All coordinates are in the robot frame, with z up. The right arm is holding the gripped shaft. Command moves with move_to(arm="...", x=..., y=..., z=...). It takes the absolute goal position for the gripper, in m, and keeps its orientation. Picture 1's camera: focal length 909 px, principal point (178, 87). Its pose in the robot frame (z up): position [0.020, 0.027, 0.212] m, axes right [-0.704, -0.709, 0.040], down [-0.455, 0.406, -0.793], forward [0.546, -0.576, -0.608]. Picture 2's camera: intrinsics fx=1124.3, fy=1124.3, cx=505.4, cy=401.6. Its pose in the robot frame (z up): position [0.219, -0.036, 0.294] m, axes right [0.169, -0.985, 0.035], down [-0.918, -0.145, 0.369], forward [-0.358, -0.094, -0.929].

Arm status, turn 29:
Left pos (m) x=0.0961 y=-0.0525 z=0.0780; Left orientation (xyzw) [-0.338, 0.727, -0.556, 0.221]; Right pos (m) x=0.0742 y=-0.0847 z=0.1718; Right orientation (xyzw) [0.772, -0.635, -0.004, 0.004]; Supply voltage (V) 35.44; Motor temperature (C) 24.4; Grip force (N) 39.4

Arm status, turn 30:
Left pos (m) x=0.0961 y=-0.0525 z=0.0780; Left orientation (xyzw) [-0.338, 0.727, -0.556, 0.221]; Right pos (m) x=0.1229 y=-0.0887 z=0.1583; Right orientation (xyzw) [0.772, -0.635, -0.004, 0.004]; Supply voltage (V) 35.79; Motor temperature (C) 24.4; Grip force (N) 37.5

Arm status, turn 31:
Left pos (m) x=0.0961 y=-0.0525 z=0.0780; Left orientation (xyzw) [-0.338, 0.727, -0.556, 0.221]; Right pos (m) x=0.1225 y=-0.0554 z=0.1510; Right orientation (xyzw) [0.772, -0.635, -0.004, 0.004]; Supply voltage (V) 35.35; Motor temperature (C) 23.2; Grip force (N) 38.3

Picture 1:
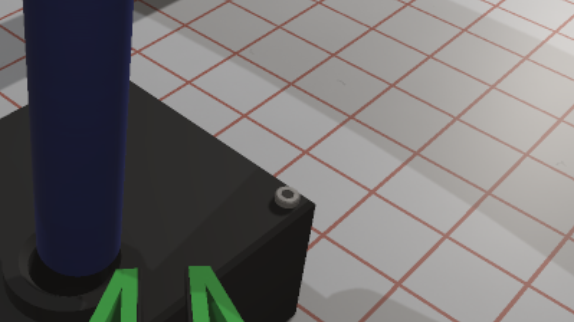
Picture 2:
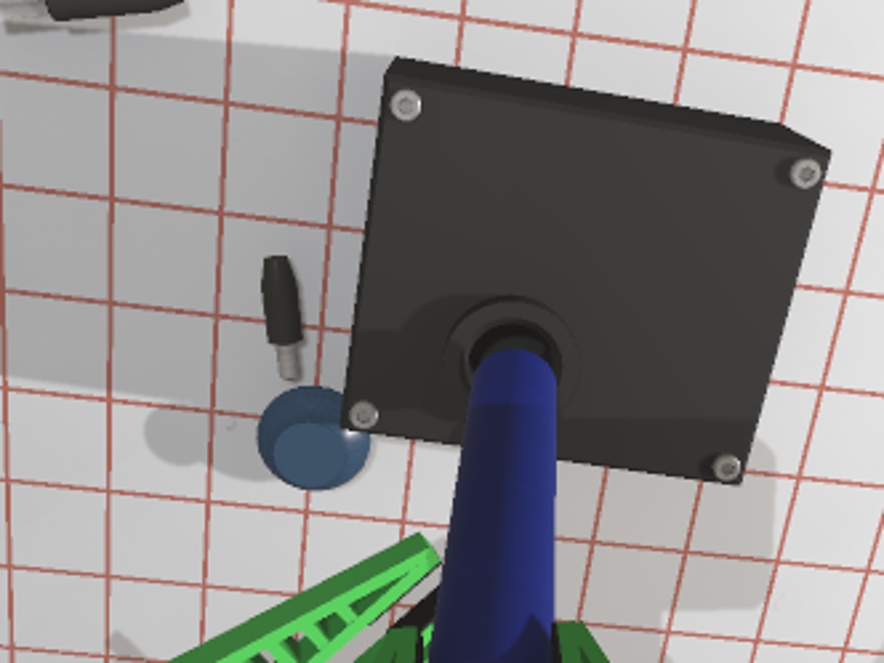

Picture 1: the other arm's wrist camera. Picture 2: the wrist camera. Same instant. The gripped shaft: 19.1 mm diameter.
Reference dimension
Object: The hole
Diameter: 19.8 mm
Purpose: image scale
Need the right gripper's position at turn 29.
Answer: x=0.0742 y=-0.0847 z=0.1718
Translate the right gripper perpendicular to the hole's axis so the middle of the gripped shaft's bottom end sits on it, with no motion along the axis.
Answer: move_to(arm="right", x=0.1248, y=-0.0545, z=0.1510)
